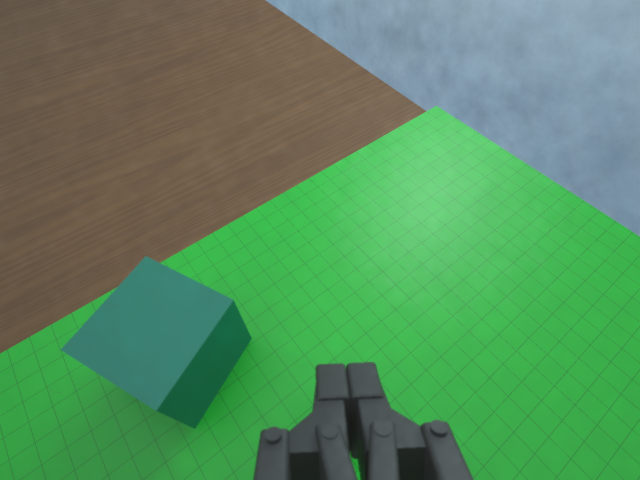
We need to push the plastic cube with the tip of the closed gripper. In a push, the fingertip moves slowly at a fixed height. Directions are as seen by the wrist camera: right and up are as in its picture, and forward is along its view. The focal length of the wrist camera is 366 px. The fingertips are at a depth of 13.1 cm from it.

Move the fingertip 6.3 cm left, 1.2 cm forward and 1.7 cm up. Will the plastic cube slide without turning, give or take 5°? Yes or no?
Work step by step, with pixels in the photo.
The push goes from (345, 392) to (182, 337).
In the photo, it goes mostly left.
The center of mass is at (170, 343). Projected to the push's height, it's at (156, 329).
The push's line passes through the center of mass.
Pushing left, through the center of mass, slides it with almost no turn.
Answer: Yes
